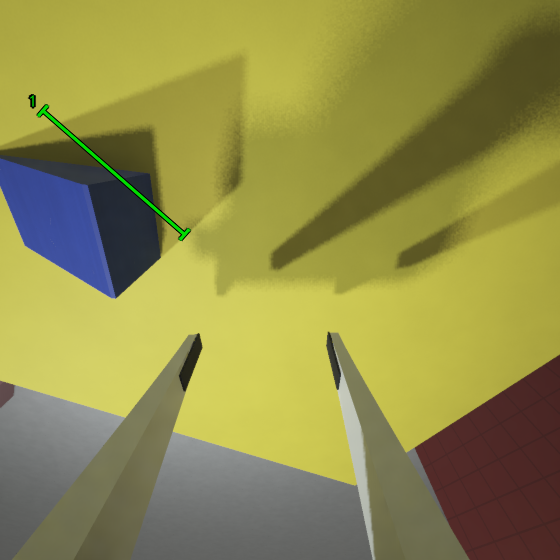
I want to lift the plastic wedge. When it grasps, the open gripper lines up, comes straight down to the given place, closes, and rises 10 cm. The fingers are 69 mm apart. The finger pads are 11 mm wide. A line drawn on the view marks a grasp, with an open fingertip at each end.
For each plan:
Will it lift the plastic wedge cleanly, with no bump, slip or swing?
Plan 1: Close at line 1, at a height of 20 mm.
No
